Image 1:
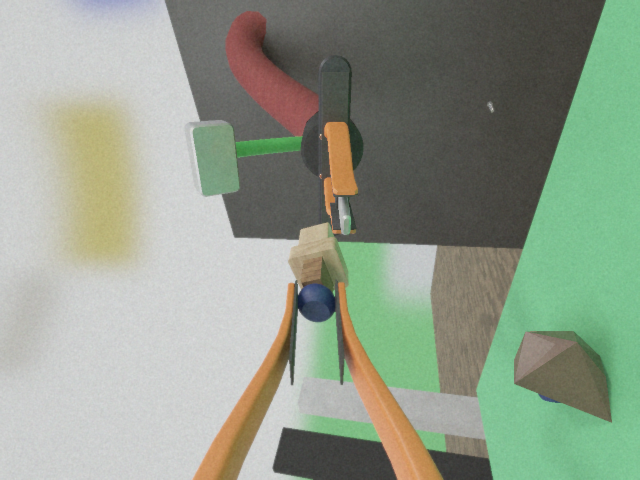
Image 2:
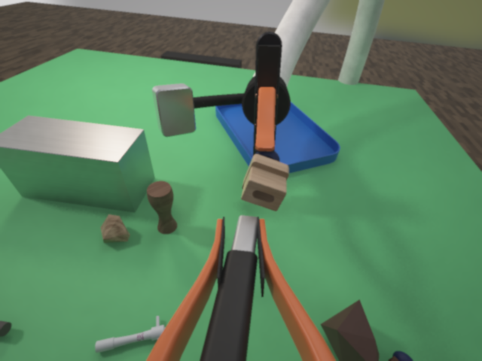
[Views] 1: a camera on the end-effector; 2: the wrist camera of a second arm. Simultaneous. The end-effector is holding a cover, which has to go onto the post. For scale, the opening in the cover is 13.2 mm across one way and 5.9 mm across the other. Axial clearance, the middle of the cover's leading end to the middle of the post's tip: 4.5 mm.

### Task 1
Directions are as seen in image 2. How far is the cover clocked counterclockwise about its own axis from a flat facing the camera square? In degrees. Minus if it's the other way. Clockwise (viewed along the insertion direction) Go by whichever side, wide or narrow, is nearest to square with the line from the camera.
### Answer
16

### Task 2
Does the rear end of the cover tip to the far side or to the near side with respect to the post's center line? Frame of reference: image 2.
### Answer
Near side

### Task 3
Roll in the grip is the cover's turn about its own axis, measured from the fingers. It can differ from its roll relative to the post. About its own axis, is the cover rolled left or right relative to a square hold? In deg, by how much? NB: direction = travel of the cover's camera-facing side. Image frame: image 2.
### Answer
18 degrees right

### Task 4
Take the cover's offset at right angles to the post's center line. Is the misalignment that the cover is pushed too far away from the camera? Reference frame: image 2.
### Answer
No

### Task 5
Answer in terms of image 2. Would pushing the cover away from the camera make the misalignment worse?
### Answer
No

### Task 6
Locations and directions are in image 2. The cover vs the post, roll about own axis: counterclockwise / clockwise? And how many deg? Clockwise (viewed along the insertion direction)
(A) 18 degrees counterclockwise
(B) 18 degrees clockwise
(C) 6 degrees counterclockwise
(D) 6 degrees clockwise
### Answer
A
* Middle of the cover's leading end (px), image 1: [321, 243]
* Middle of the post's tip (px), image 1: [346, 226]
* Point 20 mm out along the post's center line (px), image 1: [349, 249]
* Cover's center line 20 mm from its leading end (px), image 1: [319, 267]
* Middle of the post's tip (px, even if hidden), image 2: [249, 218]
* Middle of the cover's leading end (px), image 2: [263, 196]
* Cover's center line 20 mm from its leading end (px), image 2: [265, 177]
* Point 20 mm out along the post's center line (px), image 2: [252, 198]
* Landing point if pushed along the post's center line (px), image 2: [262, 200]
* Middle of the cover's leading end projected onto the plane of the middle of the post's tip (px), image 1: [321, 238]
